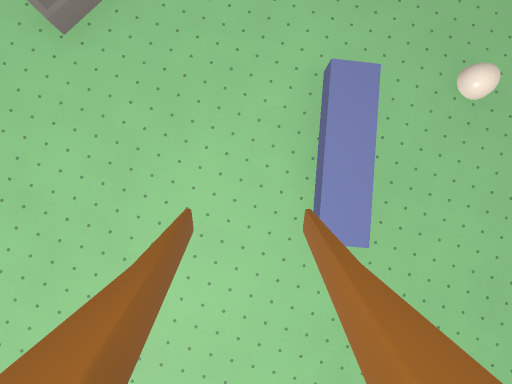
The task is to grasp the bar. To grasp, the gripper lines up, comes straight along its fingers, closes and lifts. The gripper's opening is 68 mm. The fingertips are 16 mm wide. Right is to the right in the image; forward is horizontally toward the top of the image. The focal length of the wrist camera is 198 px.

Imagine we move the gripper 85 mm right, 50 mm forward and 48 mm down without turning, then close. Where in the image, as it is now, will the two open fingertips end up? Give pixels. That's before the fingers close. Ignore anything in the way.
(307, 156) and (383, 157)

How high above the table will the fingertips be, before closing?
9 mm

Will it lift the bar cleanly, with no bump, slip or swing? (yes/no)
yes
